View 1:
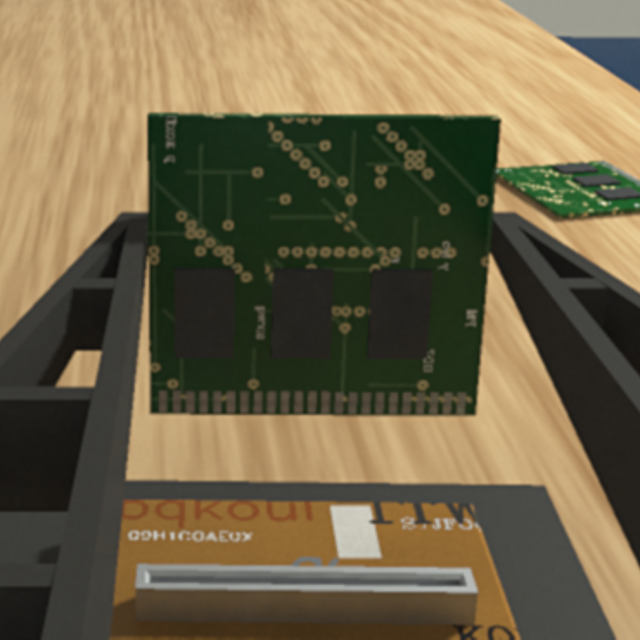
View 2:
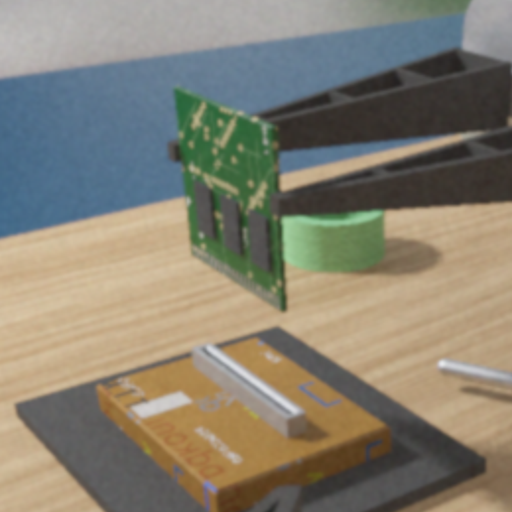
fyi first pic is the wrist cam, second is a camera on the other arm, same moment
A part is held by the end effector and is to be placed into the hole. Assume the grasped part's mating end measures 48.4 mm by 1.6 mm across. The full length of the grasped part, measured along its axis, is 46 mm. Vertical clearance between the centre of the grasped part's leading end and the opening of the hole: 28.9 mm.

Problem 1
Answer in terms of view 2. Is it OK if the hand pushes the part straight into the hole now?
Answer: Yes. It's lined up and straight, so guide it straight in.
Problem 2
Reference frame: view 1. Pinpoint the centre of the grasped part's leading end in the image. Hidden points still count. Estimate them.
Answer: (312, 413)
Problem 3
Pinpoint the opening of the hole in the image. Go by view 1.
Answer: (305, 578)
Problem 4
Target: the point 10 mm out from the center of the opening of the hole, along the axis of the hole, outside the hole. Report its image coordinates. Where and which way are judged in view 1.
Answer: (307, 523)
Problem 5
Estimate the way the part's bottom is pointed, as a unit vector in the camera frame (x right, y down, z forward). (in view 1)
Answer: [-0.01, 0.95, 0.32]
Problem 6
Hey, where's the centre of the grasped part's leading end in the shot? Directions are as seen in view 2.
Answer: (236, 282)
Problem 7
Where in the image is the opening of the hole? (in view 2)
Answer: (245, 378)
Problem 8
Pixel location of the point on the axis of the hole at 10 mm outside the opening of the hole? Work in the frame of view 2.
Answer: (242, 346)
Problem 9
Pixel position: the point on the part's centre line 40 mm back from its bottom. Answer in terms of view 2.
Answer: (224, 130)
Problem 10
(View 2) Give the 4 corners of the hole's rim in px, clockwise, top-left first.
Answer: (201, 348), (207, 347), (294, 411), (288, 413)
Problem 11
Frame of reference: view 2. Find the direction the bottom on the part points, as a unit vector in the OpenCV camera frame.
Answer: [-0.02, 0.85, 0.53]
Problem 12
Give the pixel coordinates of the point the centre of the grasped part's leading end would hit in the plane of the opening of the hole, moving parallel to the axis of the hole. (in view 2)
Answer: (245, 378)
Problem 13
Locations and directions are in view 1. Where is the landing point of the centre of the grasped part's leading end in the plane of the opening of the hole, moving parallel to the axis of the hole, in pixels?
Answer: (304, 577)
